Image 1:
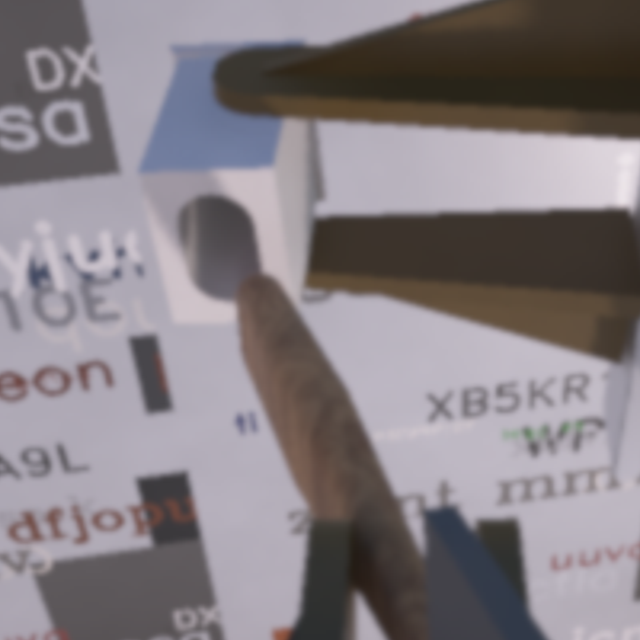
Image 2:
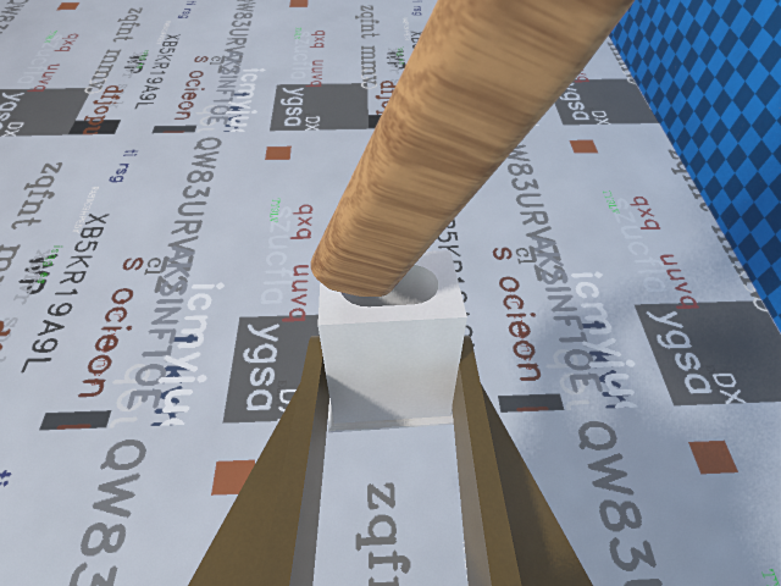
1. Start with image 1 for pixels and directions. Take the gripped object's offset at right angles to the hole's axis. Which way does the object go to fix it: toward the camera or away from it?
Toward the camera, 6.1 mm.

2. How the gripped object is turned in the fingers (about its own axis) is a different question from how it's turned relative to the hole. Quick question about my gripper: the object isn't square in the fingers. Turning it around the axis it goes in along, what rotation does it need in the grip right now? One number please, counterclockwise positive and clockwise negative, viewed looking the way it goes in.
-3°

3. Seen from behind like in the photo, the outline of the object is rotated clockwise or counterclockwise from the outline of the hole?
clockwise

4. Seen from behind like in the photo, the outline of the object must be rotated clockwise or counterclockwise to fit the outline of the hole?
counterclockwise

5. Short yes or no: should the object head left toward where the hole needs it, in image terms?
Yes

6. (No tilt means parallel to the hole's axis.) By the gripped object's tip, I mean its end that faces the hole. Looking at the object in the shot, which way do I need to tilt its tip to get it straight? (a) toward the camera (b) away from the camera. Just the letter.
a

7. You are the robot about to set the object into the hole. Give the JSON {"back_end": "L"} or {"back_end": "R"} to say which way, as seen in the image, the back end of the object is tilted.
{"back_end": "R"}

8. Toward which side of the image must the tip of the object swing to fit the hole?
Right
